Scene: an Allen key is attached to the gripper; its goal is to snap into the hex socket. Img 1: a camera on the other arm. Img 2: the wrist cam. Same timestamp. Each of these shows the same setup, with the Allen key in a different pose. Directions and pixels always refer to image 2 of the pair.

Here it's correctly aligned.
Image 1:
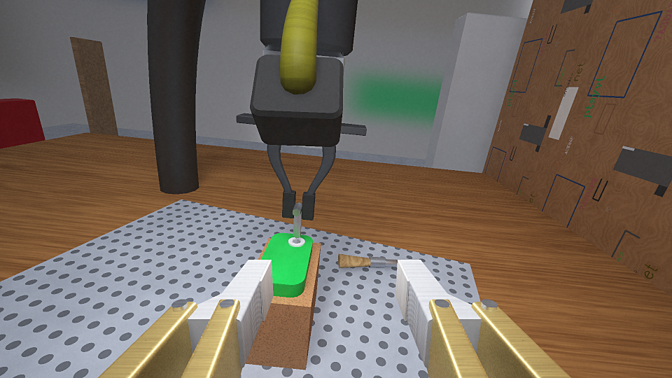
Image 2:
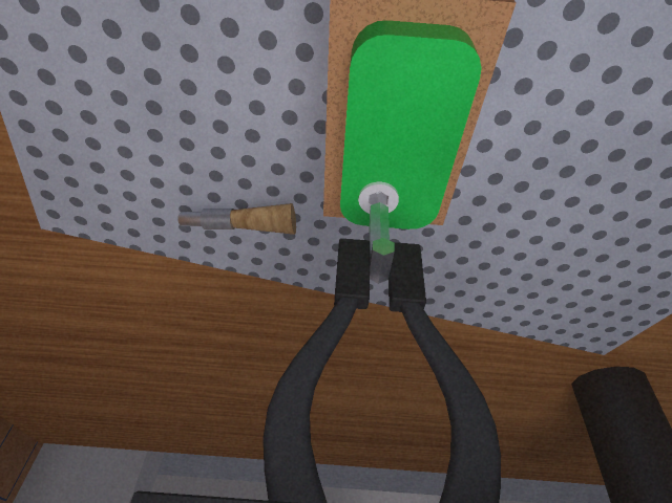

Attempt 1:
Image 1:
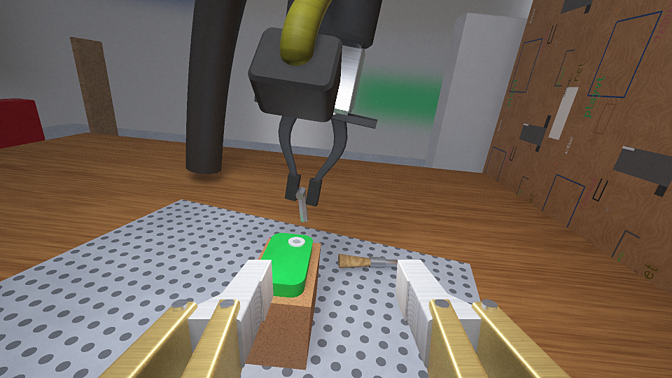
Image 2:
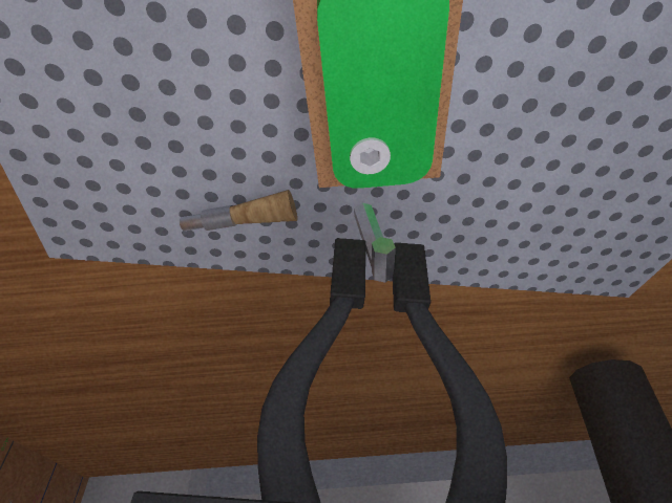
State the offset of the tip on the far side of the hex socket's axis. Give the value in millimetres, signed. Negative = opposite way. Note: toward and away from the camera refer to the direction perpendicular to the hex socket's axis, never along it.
11.9
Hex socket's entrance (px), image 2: (370, 157)
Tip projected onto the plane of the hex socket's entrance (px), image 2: (359, 183)
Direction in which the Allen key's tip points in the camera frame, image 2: [-0.20, -0.72, 0.67]

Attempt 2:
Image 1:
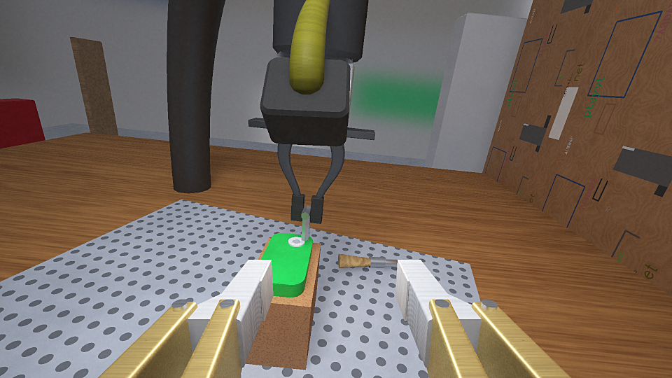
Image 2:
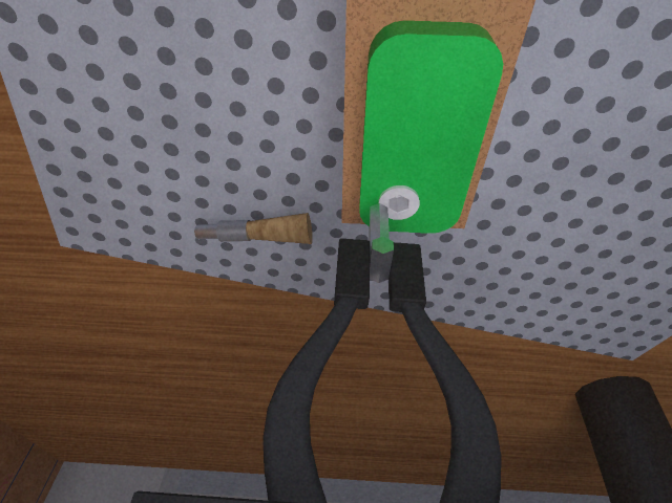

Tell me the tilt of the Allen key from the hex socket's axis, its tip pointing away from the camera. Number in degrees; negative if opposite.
0

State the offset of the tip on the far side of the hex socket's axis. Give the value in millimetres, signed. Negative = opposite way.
0.7
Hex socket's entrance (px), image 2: (398, 204)
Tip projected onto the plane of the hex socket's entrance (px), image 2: (378, 206)
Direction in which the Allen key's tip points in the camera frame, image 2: [0.05, -0.71, 0.70]
